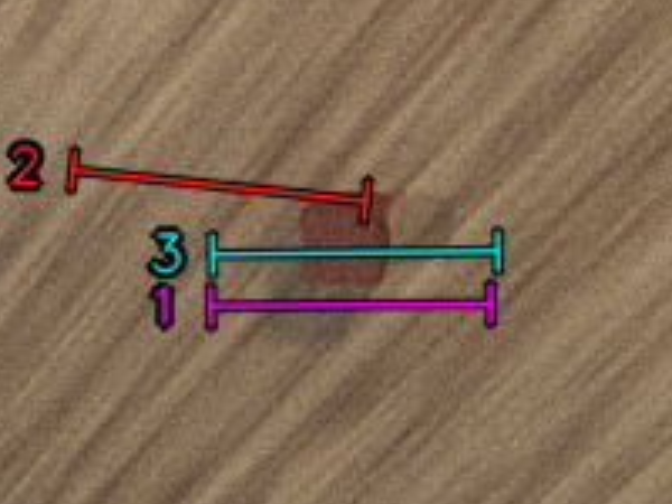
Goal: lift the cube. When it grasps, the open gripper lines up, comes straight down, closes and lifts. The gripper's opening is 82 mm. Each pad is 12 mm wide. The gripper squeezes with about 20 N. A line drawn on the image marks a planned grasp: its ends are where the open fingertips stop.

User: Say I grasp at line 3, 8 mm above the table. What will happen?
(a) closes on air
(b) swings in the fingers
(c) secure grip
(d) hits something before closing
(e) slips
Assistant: c
